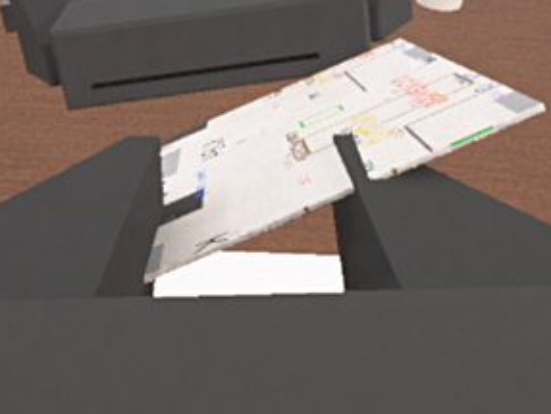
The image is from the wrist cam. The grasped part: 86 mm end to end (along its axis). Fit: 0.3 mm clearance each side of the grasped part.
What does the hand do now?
Tilt the grasped part's back end 9° to the far side, pivoting on its tip. Roll it 15° clockwise, as seen from its back end. Shift the grasped part 16 mm left and 1 mm to the far side. Then slide it straight in.
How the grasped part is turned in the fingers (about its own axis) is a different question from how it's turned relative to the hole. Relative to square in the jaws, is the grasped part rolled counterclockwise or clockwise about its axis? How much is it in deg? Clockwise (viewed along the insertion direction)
23° counterclockwise
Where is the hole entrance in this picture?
[206, 71]
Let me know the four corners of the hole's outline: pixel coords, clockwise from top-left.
[93, 83], [316, 52], [316, 58], [95, 89]
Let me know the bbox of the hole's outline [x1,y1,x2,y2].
[93, 52, 316, 89]
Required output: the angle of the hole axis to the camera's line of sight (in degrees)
16
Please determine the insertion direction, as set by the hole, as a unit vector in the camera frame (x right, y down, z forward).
[-0.11, -0.40, 0.91]
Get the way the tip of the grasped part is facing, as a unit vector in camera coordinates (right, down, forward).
[-0.11, -0.25, 0.96]
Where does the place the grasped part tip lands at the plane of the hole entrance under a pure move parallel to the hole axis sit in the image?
[274, 58]
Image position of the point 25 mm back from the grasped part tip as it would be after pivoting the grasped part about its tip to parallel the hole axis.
[293, 132]
